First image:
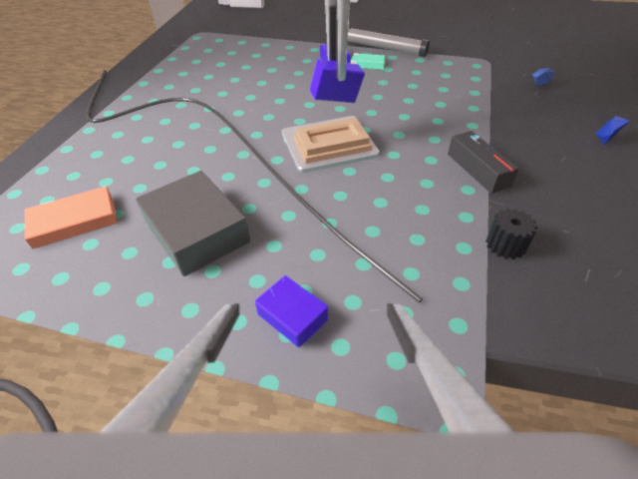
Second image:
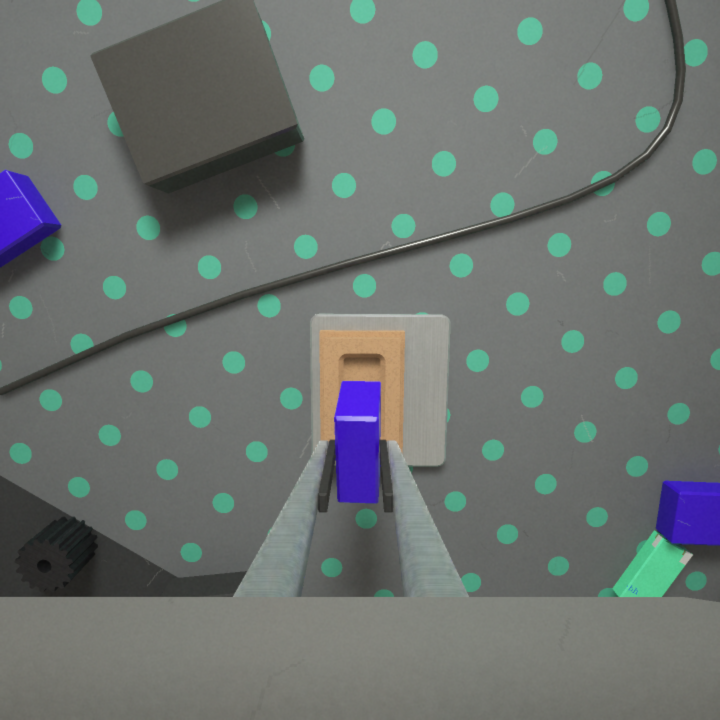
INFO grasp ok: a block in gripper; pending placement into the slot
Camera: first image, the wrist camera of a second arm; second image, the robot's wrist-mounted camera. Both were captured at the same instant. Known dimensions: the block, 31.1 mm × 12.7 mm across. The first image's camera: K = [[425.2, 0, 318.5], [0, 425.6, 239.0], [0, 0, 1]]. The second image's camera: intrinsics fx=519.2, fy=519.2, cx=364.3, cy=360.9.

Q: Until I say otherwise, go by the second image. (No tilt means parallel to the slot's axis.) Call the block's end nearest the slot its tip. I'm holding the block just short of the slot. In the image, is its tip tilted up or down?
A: Up
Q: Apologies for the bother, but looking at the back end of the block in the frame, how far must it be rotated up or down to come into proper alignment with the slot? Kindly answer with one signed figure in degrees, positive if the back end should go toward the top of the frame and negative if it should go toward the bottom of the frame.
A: +15°
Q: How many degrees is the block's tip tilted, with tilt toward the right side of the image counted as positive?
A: 3°
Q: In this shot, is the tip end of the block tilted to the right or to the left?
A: It's tilted to the right.
